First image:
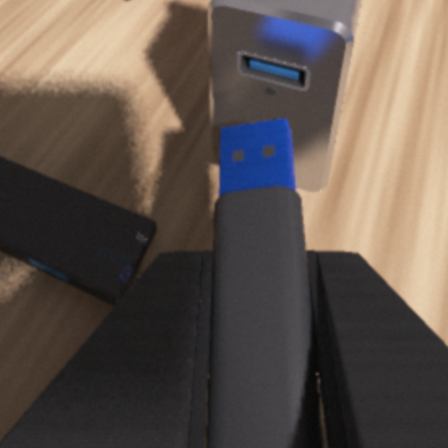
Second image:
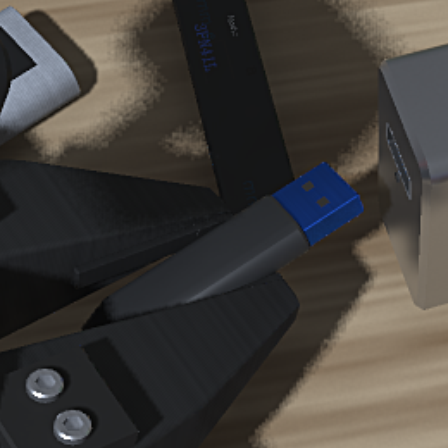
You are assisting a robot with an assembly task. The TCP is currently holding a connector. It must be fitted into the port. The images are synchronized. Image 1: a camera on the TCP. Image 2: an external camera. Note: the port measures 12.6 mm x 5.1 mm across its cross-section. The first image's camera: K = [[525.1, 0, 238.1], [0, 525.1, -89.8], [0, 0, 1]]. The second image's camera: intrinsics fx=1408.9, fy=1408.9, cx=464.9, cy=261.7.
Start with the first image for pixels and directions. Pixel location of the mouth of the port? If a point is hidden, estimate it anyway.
[272, 71]

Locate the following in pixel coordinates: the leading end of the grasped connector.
[255, 128]

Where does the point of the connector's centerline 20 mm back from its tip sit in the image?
[259, 255]

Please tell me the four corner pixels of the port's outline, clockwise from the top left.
[241, 54], [306, 70], [304, 88], [241, 72]

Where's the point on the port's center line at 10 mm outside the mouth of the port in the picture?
[258, 114]

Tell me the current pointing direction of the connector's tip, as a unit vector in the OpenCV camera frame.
[0.00, -0.61, 0.79]

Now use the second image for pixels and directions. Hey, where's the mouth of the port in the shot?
[398, 160]

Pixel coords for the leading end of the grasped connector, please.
[344, 185]

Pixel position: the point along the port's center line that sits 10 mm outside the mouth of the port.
[345, 175]

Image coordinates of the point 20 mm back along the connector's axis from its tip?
[252, 245]

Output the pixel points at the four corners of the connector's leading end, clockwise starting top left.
[324, 160], [359, 194], [365, 211], [330, 176]

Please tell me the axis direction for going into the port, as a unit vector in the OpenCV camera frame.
[0.94, -0.27, 0.20]

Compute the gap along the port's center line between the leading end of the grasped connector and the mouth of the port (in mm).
10.1

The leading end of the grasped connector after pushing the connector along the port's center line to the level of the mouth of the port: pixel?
[397, 171]

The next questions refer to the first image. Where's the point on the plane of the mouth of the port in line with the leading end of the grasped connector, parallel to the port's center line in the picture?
[270, 84]

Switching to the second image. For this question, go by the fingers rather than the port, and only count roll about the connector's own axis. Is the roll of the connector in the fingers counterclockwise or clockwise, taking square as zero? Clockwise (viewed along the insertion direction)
Counterclockwise

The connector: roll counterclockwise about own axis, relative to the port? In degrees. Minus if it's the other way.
+15.9

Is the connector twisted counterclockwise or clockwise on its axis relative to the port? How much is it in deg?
15.9° counterclockwise

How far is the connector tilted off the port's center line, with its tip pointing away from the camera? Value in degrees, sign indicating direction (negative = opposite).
+5.3

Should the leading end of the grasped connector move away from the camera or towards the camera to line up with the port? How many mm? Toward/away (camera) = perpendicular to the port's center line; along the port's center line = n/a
3.6 mm towards

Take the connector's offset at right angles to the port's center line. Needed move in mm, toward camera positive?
3.6 mm

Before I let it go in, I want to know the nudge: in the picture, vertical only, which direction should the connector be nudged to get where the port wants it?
Up

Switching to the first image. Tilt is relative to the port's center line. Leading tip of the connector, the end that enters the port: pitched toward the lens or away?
Toward the lens

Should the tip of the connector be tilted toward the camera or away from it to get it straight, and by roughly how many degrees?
Away from the camera, 2.0°
